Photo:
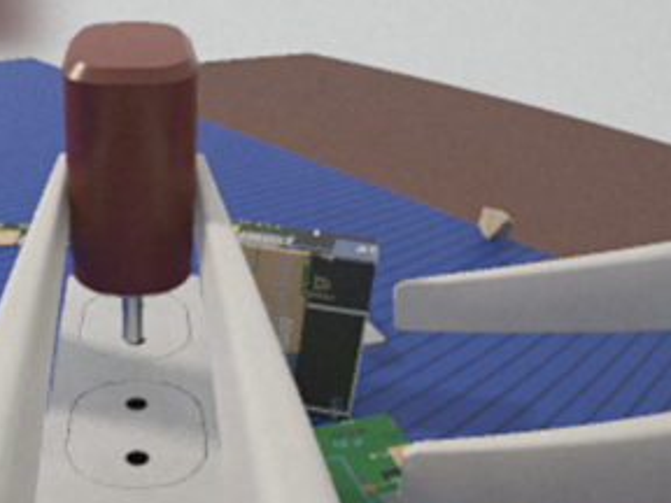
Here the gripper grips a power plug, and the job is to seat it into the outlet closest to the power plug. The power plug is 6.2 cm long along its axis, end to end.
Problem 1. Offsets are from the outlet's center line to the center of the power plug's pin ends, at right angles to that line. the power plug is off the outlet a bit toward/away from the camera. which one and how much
away, 16 mm
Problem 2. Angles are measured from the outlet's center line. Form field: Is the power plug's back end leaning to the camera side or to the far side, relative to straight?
The back end leans 8° to the camera side.
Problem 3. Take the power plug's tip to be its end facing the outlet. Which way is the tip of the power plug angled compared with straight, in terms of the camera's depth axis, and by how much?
Away from the camera, 8°
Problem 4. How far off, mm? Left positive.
1 mm
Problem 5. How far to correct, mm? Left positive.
-1 mm
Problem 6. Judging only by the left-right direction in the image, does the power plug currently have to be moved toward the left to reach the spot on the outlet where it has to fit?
No
